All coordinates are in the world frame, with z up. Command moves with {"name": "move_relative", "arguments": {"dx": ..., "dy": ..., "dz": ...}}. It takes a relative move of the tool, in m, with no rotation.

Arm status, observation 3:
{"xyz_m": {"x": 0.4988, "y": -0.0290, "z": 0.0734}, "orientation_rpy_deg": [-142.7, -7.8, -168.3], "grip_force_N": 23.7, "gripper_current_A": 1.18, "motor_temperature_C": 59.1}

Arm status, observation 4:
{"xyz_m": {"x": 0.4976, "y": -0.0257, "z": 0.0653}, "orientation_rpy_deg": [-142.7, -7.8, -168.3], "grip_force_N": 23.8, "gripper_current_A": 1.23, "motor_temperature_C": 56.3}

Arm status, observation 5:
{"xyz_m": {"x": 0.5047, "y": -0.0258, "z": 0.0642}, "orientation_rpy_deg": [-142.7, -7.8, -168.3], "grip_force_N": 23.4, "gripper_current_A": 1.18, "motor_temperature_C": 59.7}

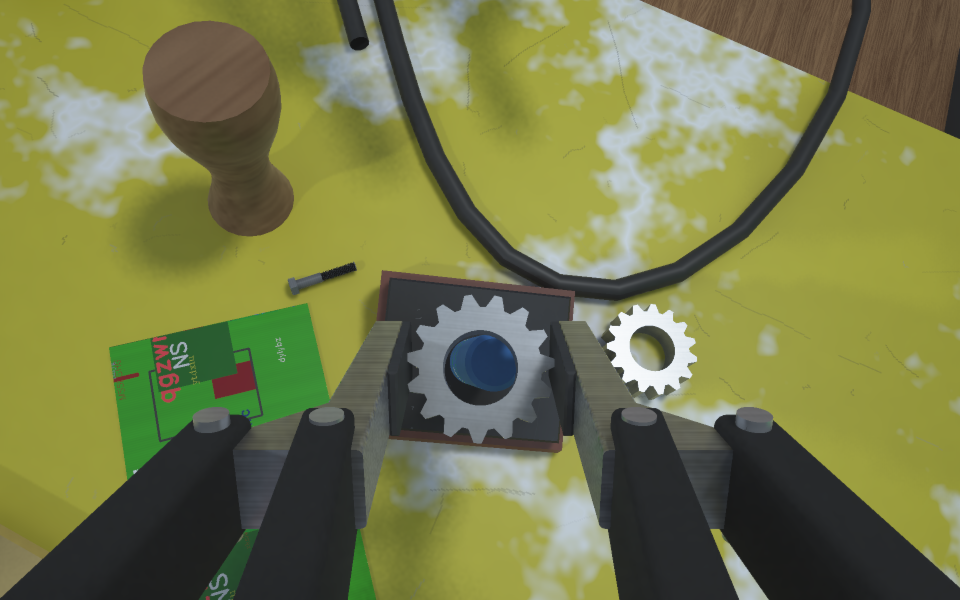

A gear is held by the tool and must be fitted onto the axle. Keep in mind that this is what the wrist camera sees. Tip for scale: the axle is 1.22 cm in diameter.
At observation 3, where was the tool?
{"x": 0.4988, "y": -0.0290, "z": 0.0734}
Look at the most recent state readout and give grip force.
23.4 N
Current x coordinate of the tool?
0.5047
